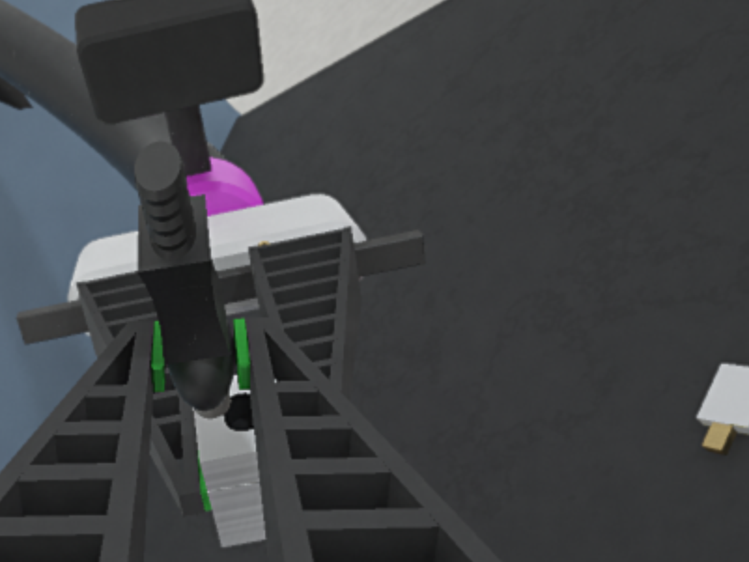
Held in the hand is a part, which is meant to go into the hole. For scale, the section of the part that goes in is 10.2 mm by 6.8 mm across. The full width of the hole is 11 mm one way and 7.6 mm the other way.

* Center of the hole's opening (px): [242, 411]
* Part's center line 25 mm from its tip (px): [188, 300]
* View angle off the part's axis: 41 deg
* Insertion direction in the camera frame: [0.19, 0.83, 0.53]
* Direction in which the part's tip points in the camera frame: [0.17, 0.74, 0.65]
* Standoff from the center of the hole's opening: 7.1 mm
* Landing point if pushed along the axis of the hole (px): [218, 426]
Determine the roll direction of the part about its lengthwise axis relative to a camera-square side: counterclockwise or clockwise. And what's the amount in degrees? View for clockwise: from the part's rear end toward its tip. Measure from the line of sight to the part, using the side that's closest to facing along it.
7 deg clockwise
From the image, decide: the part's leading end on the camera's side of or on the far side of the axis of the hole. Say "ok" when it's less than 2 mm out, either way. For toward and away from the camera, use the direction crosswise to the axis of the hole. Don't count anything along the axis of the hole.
Camera's side
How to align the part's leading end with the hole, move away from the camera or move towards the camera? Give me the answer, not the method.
Away
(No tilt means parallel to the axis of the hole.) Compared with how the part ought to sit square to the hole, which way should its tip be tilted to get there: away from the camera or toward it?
Toward it
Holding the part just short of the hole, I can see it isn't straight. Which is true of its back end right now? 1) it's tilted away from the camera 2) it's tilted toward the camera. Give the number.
2
